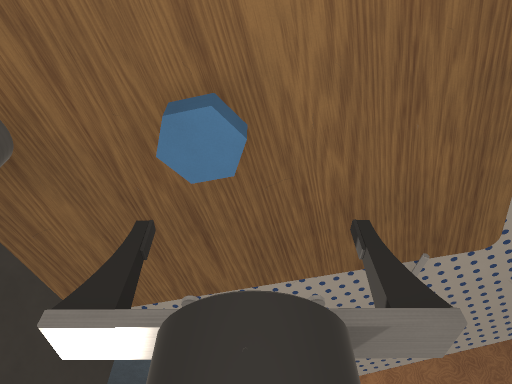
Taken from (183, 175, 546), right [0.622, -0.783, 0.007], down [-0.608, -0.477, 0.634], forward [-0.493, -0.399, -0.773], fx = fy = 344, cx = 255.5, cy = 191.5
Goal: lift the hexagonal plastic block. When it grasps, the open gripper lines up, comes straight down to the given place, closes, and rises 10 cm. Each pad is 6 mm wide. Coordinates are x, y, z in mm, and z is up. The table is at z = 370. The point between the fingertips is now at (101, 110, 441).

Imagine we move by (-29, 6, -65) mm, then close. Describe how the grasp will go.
A finger catches its edge, and pushes it aside.
